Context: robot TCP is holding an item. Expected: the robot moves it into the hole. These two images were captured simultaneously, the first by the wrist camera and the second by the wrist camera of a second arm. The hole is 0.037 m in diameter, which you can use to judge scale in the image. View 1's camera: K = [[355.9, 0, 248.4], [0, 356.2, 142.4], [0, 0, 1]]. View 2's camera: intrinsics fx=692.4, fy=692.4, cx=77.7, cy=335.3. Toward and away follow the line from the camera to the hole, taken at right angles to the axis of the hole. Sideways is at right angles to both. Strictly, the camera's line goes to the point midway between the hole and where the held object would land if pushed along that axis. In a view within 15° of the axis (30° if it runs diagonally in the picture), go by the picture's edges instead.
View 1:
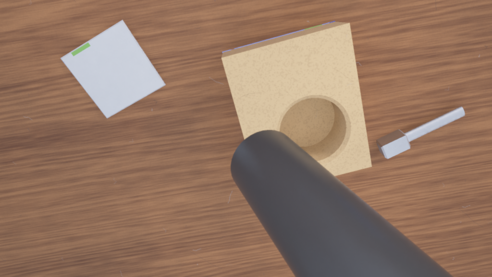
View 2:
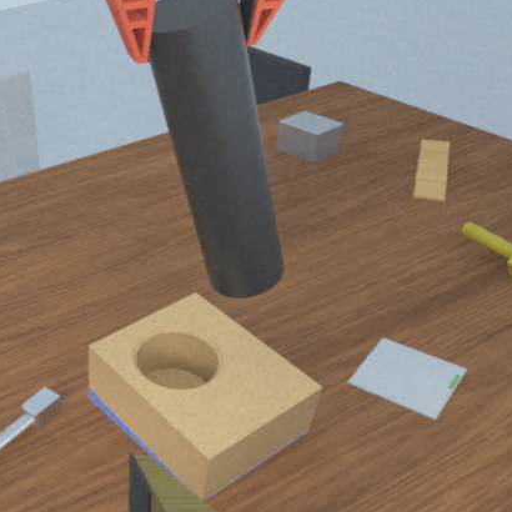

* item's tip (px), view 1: (264, 162)
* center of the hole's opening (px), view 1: (313, 131)
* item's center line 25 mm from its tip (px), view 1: (288, 190)
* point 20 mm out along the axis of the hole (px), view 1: (322, 144)
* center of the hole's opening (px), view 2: (177, 356)
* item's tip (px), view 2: (246, 272)
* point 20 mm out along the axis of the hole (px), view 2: (181, 323)
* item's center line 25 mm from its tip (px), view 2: (236, 226)
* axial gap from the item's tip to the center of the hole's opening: 38 mm
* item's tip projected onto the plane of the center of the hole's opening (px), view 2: (234, 337)
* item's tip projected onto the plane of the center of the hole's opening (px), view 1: (258, 135)
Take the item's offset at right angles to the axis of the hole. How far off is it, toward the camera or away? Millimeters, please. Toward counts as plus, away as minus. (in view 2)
-18 mm
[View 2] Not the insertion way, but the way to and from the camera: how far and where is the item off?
18 mm too far from the camera
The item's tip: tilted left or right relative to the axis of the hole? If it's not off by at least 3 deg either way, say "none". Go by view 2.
right
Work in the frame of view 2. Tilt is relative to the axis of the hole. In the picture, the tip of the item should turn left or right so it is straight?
left
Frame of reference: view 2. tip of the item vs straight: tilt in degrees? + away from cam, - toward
+7°
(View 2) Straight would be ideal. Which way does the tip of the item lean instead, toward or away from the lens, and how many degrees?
Away from the lens, 7°
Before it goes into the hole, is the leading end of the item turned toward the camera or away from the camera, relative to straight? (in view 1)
toward
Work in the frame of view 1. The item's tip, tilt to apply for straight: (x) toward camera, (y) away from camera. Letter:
y
